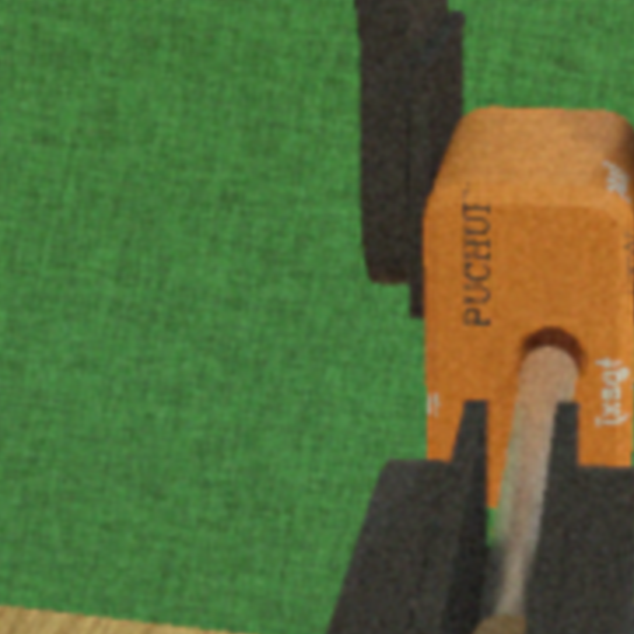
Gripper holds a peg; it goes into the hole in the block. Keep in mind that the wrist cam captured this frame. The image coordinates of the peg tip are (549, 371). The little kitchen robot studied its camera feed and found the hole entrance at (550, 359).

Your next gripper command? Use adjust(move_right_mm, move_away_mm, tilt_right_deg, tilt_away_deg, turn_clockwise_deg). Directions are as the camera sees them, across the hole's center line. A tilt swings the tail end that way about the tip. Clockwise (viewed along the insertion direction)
adjust(0.0, 0.0, 0, 0, 0)

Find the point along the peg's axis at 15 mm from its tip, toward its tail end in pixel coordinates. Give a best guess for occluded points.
(532, 483)

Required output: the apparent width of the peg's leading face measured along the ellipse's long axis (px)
54 px

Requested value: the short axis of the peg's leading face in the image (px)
48 px

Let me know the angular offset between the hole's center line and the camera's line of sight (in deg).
33°

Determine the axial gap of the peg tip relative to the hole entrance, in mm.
1.9 mm

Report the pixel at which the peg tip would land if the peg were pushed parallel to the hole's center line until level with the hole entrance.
(550, 359)

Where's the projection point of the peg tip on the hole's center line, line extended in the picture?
(549, 371)
